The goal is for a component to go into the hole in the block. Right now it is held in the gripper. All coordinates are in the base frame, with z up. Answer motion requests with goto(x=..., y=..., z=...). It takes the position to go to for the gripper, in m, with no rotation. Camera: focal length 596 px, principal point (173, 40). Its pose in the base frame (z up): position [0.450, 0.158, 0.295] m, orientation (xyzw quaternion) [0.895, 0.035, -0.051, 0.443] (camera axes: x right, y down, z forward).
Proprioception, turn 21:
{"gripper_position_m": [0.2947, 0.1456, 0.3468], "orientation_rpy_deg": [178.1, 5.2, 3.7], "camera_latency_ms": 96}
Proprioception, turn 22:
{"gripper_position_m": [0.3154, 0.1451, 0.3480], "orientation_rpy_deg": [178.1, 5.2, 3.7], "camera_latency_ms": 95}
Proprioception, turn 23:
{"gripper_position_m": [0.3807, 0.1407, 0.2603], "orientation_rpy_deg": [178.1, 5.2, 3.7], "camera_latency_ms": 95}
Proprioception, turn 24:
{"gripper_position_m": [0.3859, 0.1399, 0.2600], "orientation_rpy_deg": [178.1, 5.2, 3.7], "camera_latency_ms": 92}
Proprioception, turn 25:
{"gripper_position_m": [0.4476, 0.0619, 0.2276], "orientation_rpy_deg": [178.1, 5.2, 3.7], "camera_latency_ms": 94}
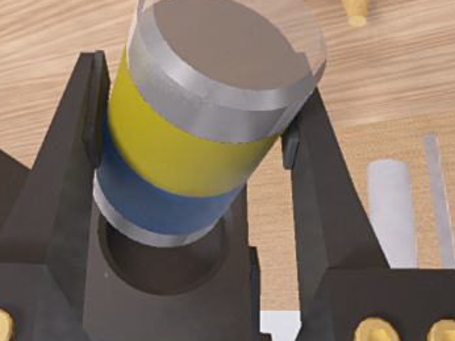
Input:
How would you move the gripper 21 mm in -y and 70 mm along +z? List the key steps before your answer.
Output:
Now at [0.4476, 0.0619, 0.2276]
Move by [0.0000, -0.0210, 0.0700]
x: 0.4476 + 0.0000 = 0.4476
y: 0.0619 - 0.0210 = 0.0409
z: 0.2276 + 0.0700 = 0.2976
Final answer: goto(x=0.4476, y=0.0409, z=0.2976)
